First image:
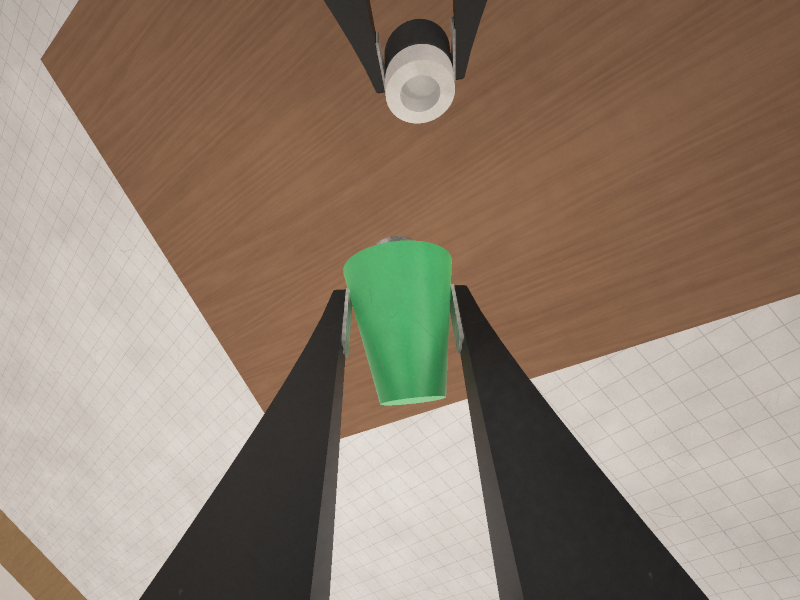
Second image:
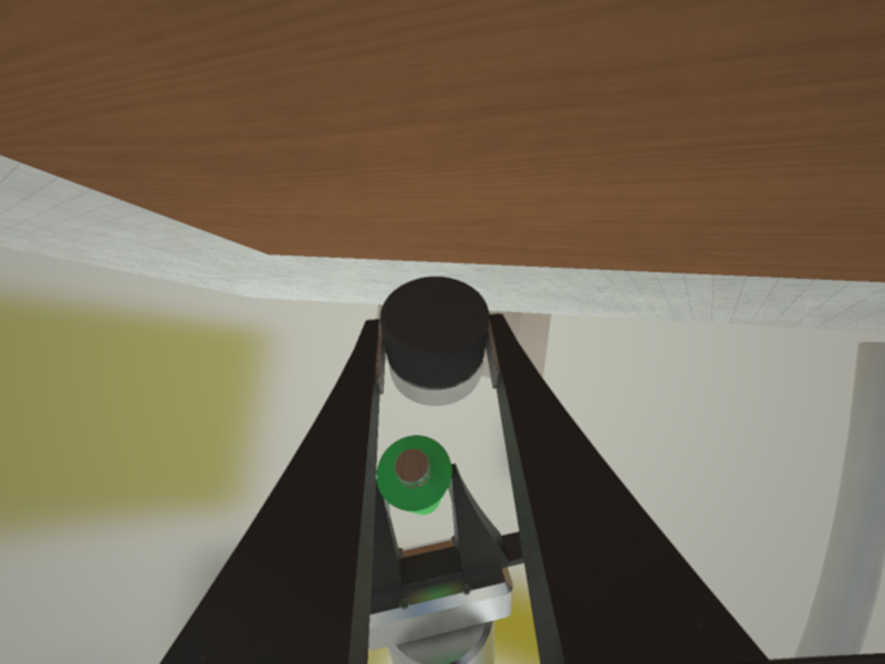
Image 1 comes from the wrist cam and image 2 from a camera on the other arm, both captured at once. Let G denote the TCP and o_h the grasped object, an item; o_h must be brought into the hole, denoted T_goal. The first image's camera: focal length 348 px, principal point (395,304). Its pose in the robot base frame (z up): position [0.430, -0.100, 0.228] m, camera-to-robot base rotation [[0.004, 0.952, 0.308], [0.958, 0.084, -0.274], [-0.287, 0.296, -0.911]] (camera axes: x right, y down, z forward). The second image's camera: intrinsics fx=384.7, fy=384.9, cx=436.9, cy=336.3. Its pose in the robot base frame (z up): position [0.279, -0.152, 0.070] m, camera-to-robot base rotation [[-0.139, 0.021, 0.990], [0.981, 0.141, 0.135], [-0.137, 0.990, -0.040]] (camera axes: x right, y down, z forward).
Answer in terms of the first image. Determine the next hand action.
Tilt the item's back end 4° to the left, pivoting on its tip. Shift the item 12 mm to the right and 3 mm further from the camera. Then slide it straight in.
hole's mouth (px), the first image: (420,94)
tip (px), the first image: (395,248)
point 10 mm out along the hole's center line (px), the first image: (421,113)
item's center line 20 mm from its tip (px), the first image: (402,305)
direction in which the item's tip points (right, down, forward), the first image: [-0.10, -0.93, 0.35]
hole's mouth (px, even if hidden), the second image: (436,364)
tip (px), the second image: (411,464)
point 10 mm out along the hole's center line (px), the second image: (436,382)
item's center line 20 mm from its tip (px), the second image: (417,479)
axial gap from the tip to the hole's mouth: 70 mm
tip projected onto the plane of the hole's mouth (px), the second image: (396,377)
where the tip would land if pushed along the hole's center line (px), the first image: (389,91)
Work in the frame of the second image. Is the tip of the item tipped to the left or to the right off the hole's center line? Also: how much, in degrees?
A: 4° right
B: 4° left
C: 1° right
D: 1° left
B
